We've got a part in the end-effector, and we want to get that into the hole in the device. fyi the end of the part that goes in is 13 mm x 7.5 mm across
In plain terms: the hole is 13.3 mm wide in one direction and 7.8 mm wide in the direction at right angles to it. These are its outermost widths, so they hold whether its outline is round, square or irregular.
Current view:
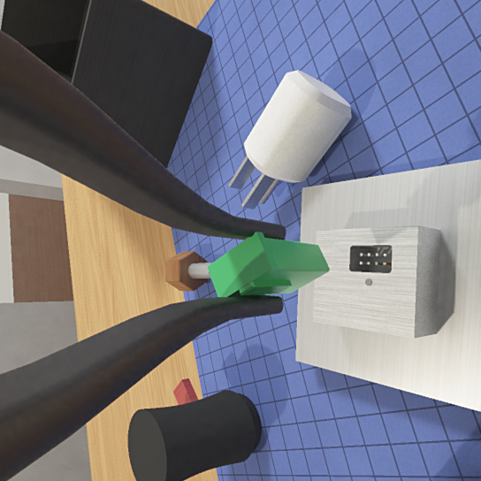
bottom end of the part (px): (303, 269)
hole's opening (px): (369, 258)
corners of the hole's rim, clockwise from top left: (350, 245), (392, 244), (391, 273), (349, 271)
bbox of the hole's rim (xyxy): [349, 244, 392, 273]
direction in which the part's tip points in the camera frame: [0.64, 0.02, 0.77]
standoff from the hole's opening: 26.2 mm
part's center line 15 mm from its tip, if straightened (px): (259, 267)
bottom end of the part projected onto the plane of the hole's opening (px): (361, 271)
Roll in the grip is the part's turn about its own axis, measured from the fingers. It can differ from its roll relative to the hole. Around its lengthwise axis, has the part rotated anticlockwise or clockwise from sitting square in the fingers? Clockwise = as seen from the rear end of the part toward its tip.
anticlockwise
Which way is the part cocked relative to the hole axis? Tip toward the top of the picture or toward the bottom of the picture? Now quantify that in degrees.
0°
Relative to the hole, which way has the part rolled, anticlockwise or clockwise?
anticlockwise
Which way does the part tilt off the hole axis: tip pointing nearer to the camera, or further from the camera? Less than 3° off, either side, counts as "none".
further
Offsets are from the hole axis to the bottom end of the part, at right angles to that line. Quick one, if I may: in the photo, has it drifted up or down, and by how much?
Down, 3.8 mm
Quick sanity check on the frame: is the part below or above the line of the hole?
Below
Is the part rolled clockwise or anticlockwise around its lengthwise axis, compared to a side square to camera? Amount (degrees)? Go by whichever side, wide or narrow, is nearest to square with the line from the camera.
29° anticlockwise
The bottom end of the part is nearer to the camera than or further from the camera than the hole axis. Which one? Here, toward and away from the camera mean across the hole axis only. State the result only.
further
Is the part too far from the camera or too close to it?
Too far from the camera, by 2.4 mm.
